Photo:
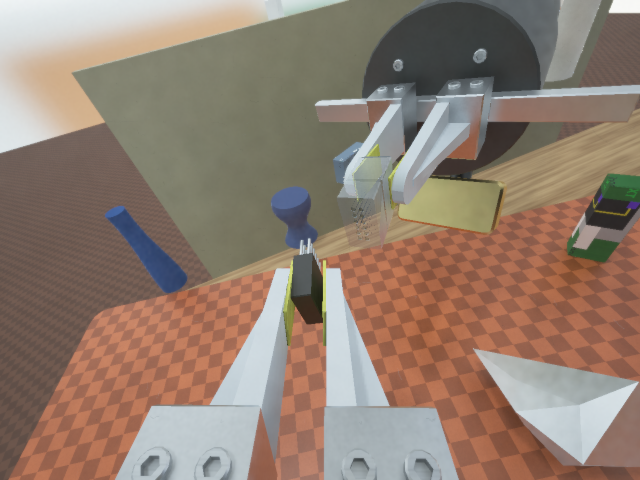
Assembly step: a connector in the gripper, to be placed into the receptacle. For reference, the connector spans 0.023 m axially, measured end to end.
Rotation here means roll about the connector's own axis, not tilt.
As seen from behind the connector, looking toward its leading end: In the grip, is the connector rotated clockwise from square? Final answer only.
No
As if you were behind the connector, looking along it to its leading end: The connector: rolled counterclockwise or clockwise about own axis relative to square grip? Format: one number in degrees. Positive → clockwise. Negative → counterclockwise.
-14
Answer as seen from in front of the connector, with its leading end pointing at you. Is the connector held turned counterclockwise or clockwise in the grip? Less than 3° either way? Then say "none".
Clockwise
